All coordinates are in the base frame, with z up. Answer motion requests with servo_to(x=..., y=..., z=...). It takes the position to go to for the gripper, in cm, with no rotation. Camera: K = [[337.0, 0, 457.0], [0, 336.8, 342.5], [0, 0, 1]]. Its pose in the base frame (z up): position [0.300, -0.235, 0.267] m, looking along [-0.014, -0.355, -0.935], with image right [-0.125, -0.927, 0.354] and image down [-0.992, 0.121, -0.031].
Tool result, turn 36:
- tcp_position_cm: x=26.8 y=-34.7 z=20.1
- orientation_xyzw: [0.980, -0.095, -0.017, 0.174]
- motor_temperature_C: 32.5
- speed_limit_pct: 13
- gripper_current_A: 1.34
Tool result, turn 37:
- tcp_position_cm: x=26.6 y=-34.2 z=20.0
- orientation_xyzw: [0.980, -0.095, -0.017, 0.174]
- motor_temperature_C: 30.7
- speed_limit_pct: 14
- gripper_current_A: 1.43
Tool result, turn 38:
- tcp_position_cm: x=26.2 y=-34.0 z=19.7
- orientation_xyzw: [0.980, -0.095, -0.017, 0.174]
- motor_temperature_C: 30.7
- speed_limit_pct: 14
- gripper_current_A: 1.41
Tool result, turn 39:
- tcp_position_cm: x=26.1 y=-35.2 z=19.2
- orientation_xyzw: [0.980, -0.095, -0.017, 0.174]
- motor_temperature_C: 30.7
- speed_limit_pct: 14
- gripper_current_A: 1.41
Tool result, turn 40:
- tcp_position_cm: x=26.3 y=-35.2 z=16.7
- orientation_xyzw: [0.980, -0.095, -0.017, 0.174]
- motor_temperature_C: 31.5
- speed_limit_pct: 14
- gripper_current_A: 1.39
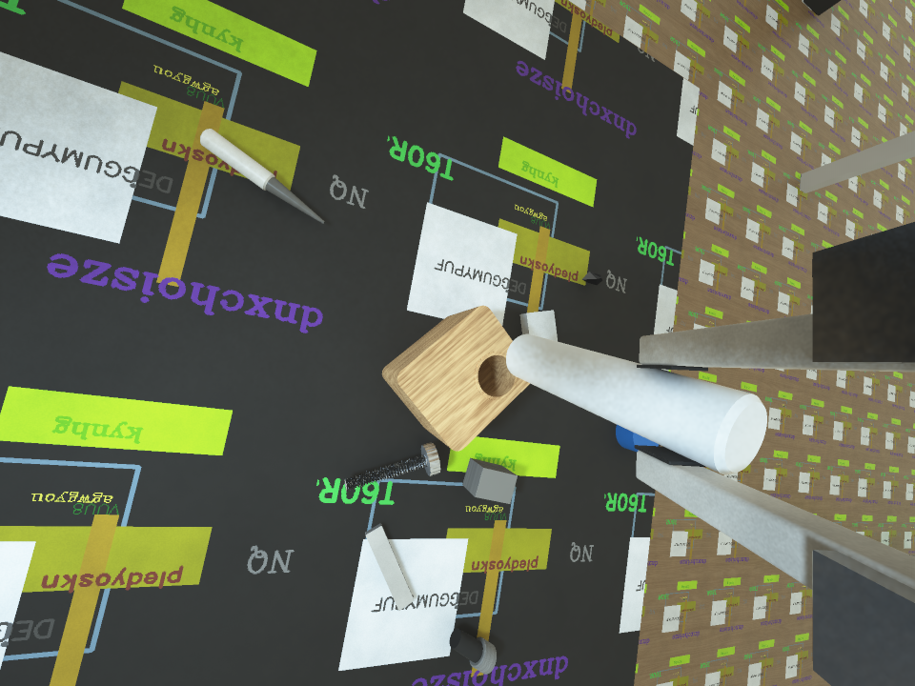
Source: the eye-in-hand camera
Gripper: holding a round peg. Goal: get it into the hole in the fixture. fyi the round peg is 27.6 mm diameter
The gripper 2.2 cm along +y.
servo_to(x=26.3, y=-33.0, z=16.7)
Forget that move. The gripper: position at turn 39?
x=26.1 y=-35.2 z=19.2
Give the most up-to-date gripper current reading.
1.39 A
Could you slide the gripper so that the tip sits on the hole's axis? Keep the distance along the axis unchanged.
servo_to(x=25.0, y=-34.2, z=16.7)
